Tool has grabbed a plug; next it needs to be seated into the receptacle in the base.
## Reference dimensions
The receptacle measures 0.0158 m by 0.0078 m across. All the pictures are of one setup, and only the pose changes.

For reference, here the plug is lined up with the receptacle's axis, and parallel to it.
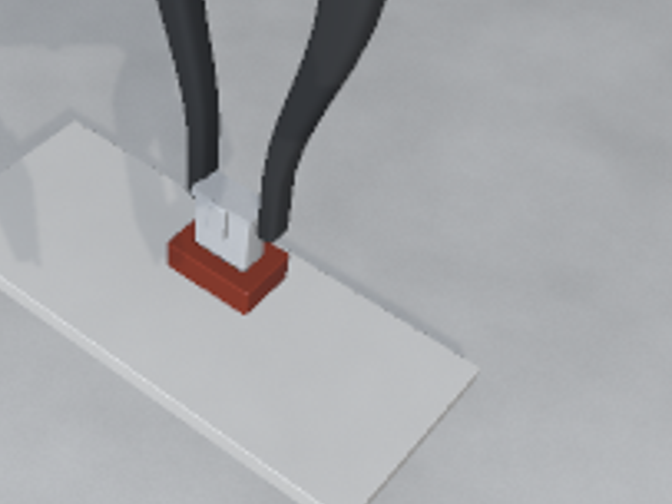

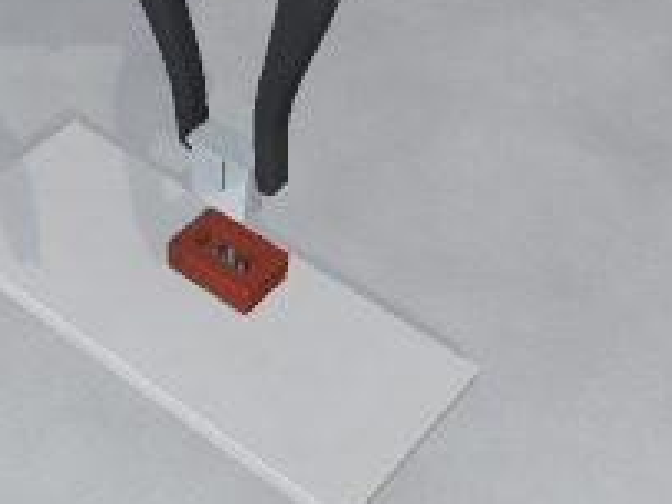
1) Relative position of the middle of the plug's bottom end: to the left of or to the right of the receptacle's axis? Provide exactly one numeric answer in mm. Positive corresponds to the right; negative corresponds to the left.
-1.3
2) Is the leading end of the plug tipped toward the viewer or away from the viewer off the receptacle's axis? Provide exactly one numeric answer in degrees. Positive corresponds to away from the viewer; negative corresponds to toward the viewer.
0
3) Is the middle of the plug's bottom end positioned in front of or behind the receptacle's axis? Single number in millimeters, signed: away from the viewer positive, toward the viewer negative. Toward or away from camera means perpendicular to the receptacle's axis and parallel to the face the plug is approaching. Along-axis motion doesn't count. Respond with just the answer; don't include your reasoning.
5.7
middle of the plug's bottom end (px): [225, 200]
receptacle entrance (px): [228, 248]
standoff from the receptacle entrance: 9.6 mm

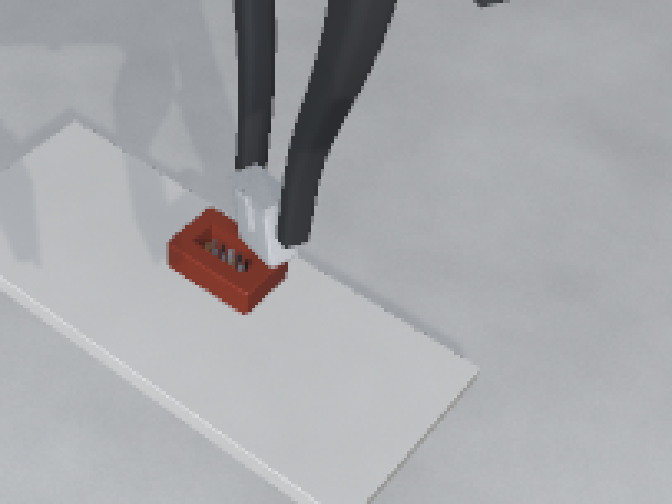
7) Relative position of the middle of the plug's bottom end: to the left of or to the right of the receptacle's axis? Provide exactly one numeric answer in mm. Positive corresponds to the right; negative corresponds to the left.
9.4
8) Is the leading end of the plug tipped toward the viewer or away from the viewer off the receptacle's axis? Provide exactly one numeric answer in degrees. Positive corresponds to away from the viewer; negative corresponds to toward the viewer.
-9
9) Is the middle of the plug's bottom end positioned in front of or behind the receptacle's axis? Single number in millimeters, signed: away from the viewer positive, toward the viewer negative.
-2.1
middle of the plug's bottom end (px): [268, 246]
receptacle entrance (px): [228, 248]
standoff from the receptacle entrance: 3.7 mm

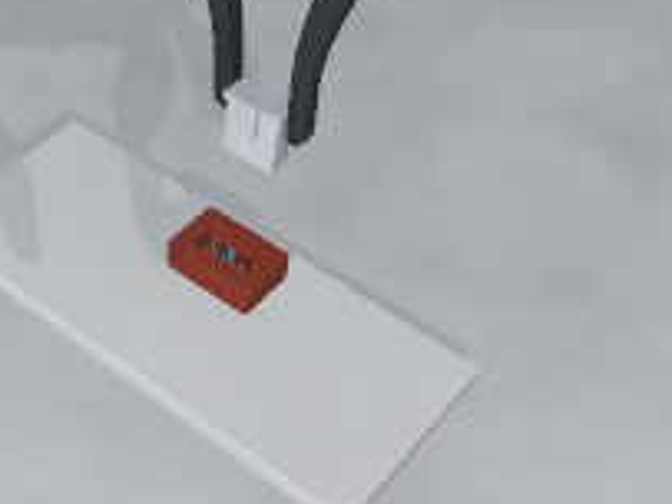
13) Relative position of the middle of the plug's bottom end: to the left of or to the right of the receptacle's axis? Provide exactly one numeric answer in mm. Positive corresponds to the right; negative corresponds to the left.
4.5
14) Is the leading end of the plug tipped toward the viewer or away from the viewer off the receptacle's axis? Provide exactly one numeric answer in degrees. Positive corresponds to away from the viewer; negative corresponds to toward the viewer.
-4
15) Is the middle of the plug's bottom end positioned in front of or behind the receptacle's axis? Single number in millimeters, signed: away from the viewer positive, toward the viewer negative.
32.6
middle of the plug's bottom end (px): [254, 155]
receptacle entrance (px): [228, 248]
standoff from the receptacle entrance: 0.4 mm
